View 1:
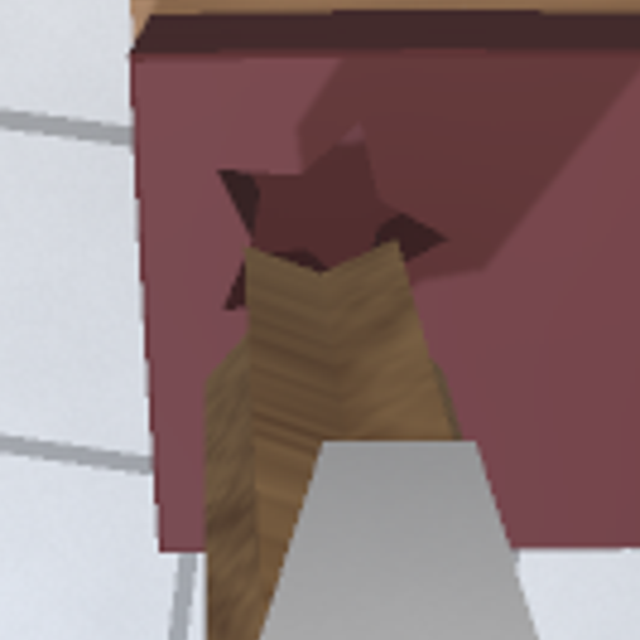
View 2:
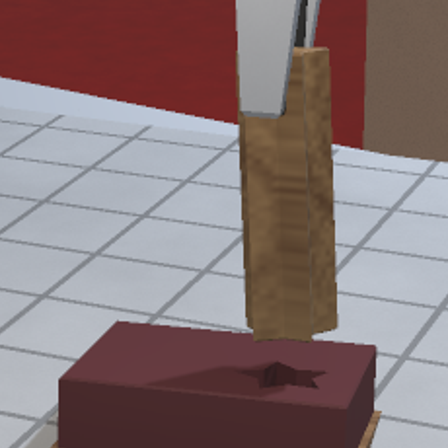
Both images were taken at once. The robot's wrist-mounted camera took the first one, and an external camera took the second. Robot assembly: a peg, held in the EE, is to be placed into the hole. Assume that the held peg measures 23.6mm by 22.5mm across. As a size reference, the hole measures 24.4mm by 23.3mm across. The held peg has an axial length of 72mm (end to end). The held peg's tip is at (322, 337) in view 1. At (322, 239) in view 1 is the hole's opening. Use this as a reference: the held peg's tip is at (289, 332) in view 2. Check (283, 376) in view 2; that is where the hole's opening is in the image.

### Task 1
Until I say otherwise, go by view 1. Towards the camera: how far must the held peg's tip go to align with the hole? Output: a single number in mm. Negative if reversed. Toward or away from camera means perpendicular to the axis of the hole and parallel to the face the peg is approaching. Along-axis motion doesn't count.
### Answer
6.8

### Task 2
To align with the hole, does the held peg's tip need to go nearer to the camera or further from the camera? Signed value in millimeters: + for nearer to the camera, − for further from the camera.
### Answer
6.8

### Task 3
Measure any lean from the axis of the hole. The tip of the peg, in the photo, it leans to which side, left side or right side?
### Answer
left

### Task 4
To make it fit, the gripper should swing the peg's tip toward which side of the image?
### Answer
Right

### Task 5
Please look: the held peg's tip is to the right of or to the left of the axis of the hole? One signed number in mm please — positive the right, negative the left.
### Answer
0.6

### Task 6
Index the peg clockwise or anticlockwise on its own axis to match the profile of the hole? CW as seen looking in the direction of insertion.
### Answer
Anticlockwise
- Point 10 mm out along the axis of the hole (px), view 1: (320, 274)
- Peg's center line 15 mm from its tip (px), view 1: (332, 402)
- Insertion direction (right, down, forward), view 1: [-0.02, -0.48, 0.87]
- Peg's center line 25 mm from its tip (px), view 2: (285, 236)
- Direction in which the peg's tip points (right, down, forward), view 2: [0.06, 0.98, 0.17]
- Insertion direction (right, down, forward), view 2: [-0.02, 0.98, 0.20]
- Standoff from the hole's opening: 9.5 mm
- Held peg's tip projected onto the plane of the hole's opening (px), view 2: (287, 368)
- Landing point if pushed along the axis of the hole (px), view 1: (324, 302)
